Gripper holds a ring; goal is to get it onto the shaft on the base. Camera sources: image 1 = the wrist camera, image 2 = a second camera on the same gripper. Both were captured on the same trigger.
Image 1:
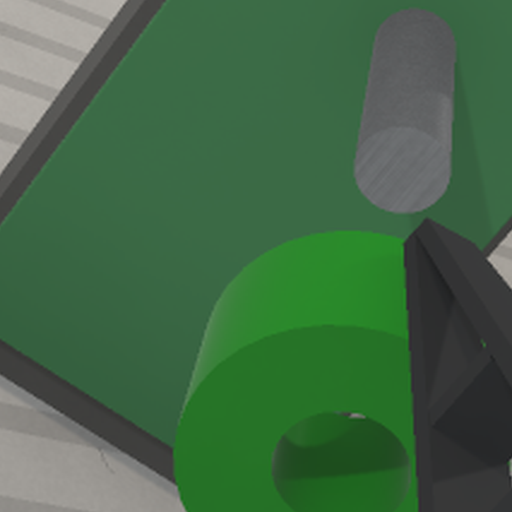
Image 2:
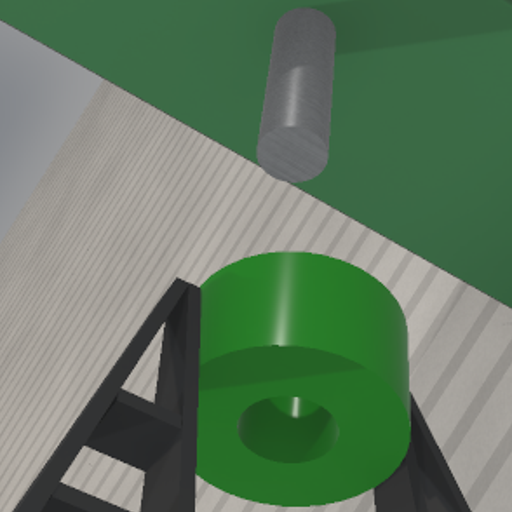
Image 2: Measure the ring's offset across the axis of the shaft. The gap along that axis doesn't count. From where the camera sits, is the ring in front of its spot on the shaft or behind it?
behind
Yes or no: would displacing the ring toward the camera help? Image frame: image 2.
Yes
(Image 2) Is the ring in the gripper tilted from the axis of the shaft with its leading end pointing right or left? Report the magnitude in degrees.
0°
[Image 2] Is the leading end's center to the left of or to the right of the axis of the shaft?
Right
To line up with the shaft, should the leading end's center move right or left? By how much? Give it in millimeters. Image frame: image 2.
Left, 2.6 mm
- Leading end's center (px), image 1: x=355, y=363
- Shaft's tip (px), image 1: x=402, y=170
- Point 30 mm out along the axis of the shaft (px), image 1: x=383, y=347
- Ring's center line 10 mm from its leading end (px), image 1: x=345, y=441
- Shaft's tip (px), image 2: x=292, y=154
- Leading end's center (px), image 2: x=296, y=331
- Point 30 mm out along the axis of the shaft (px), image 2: x=274, y=322
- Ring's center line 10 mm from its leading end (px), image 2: x=290, y=403
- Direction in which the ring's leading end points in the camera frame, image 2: [0.04, -0.51, 0.86]
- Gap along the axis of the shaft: 29.0 mm
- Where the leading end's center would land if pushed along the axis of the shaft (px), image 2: x=309, y=169
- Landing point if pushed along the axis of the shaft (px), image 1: x=377, y=190
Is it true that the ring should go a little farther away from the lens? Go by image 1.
No
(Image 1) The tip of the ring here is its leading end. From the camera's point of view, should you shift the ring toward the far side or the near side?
The near side
